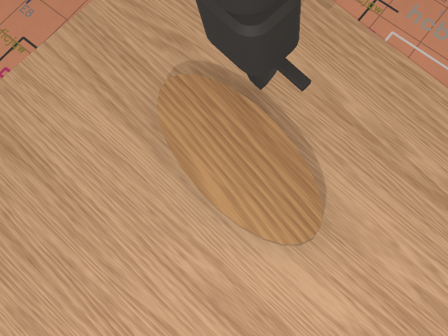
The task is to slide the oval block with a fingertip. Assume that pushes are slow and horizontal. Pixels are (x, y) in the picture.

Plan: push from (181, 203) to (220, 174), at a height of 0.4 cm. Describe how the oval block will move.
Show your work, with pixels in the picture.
In the picture, it goes mostly right.
The center of mass is at (237, 157).
The push's line passes through the center of mass.
Pushing right, through the center of mass, slides it with almost no turn.
Answer: It slides along with almost no turn.
